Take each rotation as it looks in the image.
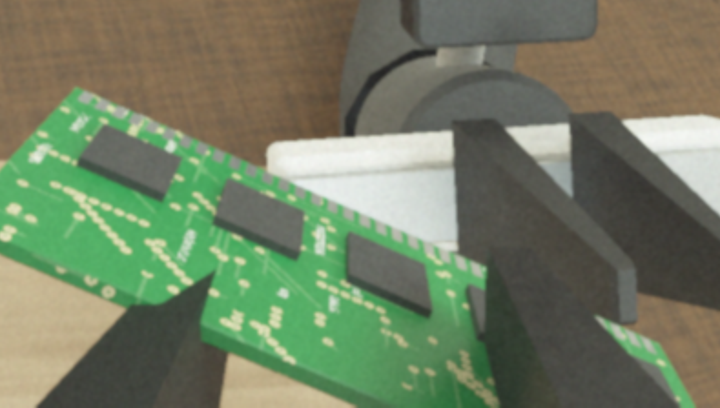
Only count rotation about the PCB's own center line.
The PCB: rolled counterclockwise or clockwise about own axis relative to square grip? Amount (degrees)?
24.9° clockwise
